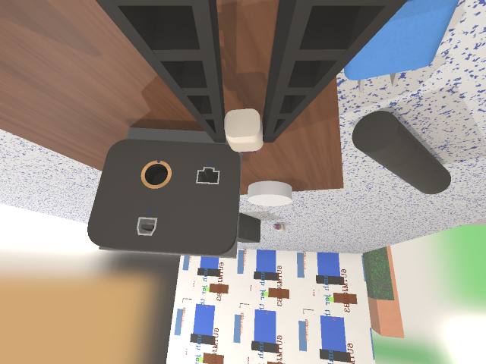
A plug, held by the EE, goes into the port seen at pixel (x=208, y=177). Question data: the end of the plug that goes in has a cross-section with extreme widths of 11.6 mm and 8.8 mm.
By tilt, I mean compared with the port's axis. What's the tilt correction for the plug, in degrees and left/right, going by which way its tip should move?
9° left
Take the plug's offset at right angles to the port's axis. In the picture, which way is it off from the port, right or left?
right
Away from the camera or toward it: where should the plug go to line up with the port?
Toward it
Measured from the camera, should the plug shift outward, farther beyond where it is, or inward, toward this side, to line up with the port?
Inward
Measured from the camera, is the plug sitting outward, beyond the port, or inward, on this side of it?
Outward
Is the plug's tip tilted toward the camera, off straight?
No.
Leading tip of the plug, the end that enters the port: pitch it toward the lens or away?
Toward the lens
